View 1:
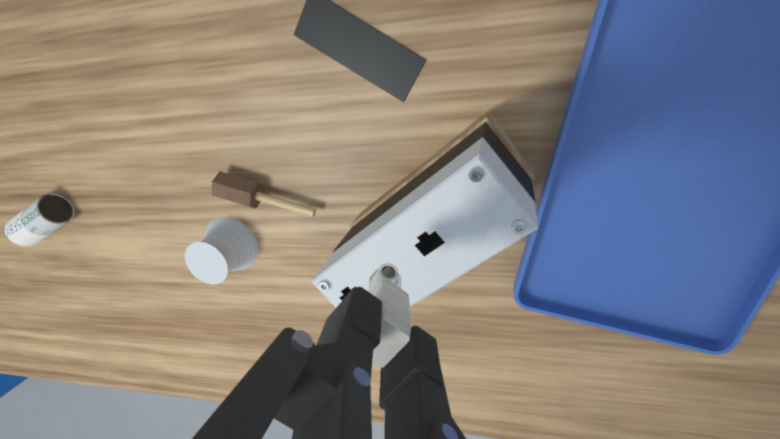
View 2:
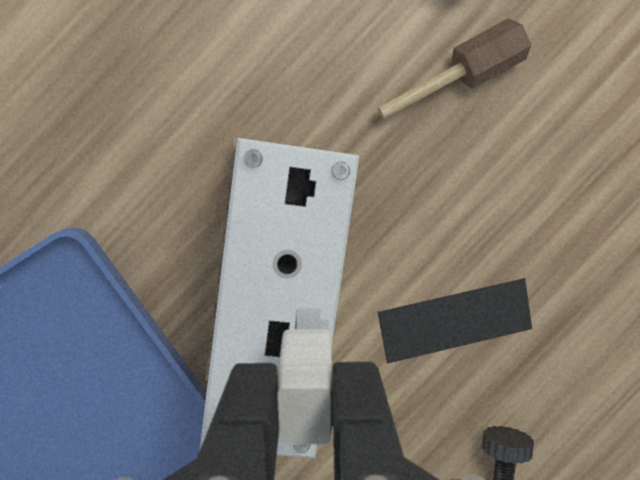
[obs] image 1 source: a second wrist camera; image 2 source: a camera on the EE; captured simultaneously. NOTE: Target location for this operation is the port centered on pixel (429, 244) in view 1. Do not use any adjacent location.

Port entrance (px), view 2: (277, 339)
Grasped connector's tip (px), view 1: (384, 280)
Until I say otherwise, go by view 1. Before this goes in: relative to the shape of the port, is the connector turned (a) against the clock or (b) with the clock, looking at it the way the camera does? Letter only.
a
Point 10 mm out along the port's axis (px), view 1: (425, 254)
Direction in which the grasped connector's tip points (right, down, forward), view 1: [0.01, -0.34, 0.94]
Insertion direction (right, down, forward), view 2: [-0.13, -0.14, 0.98]
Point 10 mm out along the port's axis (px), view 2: (279, 349)
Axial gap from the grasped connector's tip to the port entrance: 26.5 mm
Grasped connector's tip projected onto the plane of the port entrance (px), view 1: (400, 249)
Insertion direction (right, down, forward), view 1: [0.24, -0.39, 0.89]
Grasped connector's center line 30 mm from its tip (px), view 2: (306, 390)
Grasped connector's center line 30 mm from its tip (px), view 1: (382, 325)
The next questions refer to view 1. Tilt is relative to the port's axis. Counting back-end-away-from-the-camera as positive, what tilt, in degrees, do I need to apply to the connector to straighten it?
8 degrees
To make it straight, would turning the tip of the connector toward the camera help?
Yes
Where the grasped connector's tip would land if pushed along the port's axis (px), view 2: (299, 303)
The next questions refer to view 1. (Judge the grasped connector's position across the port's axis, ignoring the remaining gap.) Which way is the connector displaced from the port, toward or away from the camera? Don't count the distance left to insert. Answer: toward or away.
away
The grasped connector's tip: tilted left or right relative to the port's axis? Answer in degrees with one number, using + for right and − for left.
-11
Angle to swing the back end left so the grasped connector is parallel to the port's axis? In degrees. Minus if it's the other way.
+11
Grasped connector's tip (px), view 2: (309, 327)
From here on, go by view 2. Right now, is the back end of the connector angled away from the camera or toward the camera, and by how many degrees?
Away from the camera, 10 degrees
